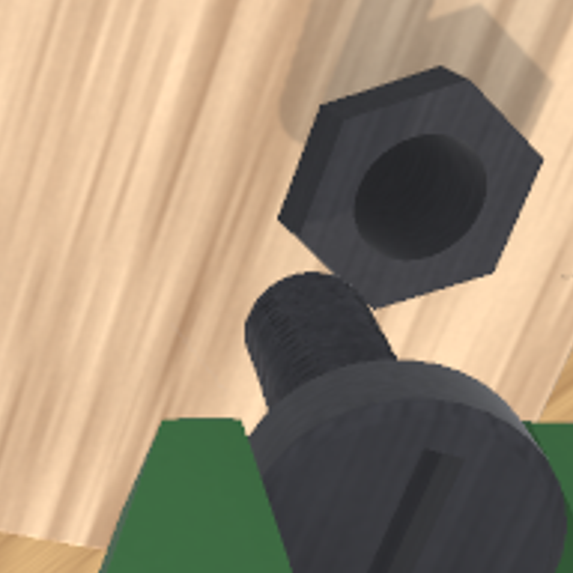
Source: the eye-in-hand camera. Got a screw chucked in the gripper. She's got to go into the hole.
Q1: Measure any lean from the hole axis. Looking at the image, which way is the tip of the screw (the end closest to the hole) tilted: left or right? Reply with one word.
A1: right

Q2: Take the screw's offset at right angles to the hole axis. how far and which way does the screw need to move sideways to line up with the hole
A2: 12 mm right

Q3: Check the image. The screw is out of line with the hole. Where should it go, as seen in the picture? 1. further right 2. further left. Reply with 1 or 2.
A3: 1

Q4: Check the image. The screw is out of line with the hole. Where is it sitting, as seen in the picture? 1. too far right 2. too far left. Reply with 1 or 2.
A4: 2

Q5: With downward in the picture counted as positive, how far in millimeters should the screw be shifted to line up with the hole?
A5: -8 mm

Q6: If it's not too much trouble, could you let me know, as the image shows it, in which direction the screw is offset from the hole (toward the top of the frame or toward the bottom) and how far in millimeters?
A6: Toward the bottom of the frame, 8 mm
